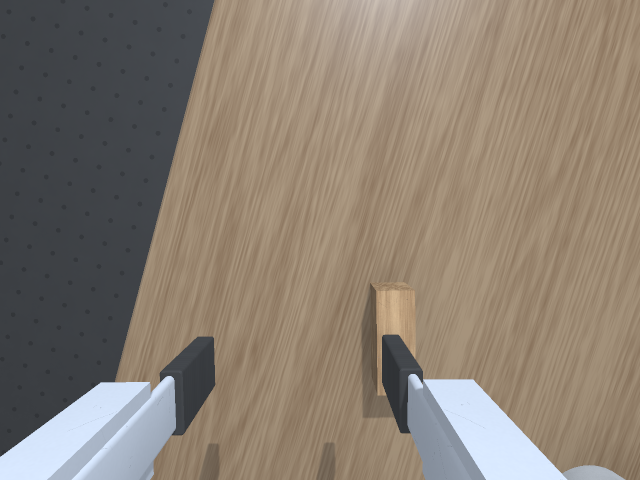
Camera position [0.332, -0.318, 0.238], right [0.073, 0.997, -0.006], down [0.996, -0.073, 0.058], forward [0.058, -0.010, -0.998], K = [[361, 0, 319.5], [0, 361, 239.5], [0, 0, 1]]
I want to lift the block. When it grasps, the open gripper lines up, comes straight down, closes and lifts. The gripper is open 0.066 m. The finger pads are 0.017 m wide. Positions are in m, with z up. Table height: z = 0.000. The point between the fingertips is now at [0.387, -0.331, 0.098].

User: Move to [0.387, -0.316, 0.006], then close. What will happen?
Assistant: A finger hits the block on the way in.

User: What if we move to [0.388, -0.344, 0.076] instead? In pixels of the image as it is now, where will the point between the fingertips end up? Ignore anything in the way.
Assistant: [273, 346]

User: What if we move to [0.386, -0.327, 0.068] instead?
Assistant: [311, 334]
